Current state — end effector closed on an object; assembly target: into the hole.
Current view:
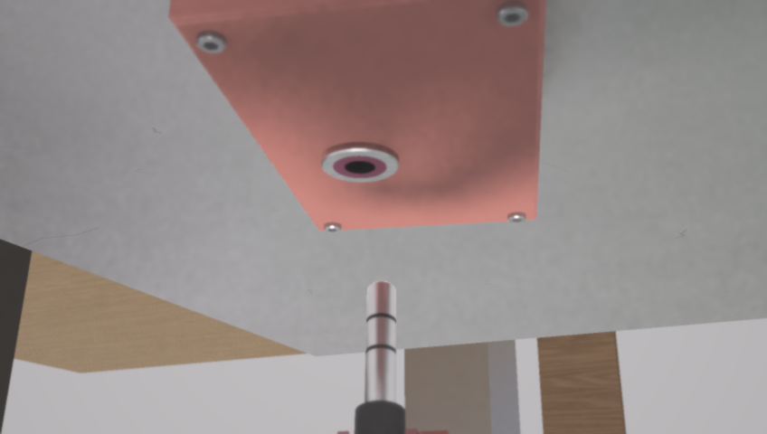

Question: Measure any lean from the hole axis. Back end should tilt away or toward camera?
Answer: away

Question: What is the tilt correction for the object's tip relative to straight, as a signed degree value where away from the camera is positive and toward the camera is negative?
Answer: -19°

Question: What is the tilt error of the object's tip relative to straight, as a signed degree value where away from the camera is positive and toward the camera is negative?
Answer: +19°

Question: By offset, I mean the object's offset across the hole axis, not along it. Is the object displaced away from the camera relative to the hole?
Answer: Yes

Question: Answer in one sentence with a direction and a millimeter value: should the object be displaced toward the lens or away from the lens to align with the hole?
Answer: It should be displaced 5.3 mm toward the lens.

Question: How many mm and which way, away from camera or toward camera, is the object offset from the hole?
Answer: 5.3 mm away from the camera.

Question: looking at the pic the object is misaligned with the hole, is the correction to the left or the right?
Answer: to the left

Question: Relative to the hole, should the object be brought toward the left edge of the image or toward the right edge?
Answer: It should be brought toward the left edge.

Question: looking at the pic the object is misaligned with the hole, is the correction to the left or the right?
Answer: to the left
